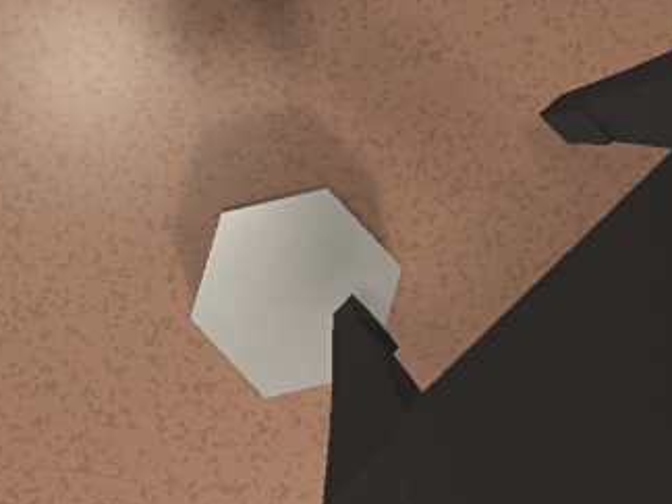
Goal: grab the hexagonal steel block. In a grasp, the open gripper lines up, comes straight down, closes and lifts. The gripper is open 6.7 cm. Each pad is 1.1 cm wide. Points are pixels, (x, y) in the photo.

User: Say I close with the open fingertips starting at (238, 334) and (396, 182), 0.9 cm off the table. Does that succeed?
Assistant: No.
